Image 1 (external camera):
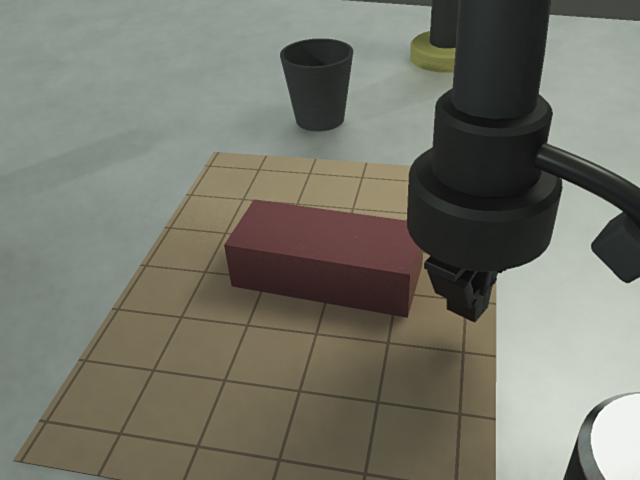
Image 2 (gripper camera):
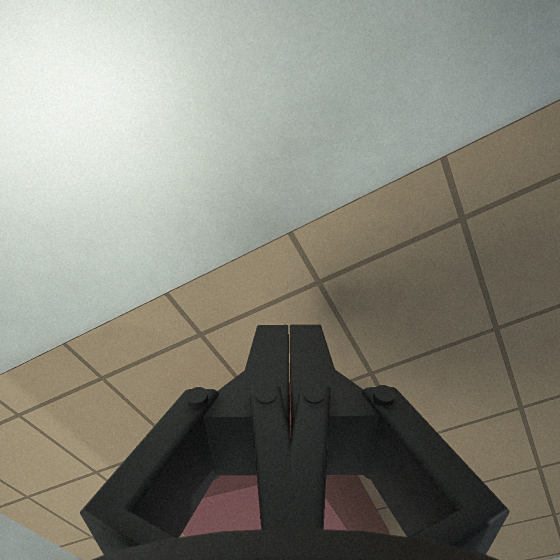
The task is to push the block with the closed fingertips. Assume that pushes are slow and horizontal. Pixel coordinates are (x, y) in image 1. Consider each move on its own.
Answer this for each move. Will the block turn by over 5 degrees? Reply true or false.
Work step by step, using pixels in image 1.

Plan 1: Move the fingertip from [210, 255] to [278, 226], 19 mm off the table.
Center of mass: [326, 255]
Looking along the push, its line passes 55 mm left of the center of mass.
Pushing on the left turns it clockwise.
Answer: true

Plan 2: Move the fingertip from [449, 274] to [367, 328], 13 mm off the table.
Center of mass: [326, 255]
Looking along the push, its line passes 72 mm left of the center of mass.
Pushing on the left turns it clockwise.
Answer: true

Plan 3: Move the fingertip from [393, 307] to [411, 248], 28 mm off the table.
Center of mass: [326, 255]
Looking along the push, its line passes 62 mm right of the center of mass.
Pushing on the right turns it counterclockwise.
Answer: true
